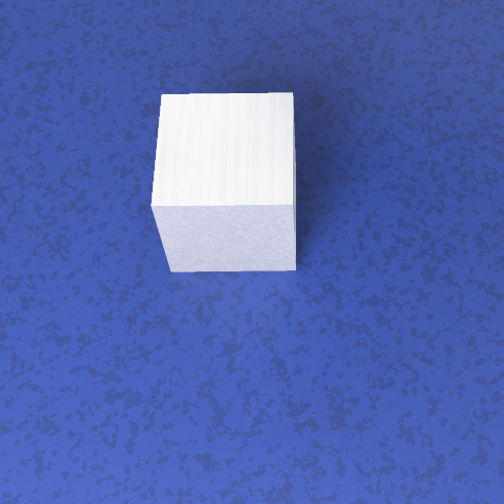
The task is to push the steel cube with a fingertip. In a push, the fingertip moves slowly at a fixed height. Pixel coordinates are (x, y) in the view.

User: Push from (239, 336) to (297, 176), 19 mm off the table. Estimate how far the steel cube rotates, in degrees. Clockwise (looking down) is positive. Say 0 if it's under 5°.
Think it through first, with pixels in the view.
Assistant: In the view, it goes mostly up.
The center of mass is at (230, 184). Projected to the push's height, it's at (231, 190).
The push's line passes right of the center of mass.
Pushing up, right of the center of mass, turns it counterclockwise.
Answer: -56
